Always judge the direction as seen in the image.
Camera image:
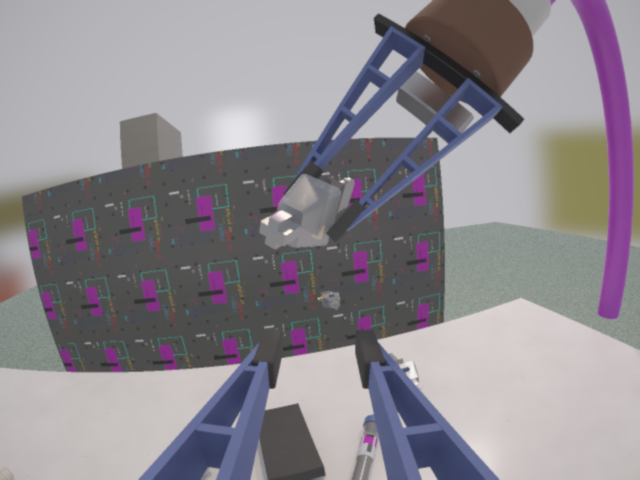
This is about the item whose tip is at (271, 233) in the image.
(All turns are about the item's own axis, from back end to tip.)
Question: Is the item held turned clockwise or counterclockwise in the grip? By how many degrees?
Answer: counterclockwise, 19°
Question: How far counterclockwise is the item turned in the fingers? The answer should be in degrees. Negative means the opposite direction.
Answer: +19
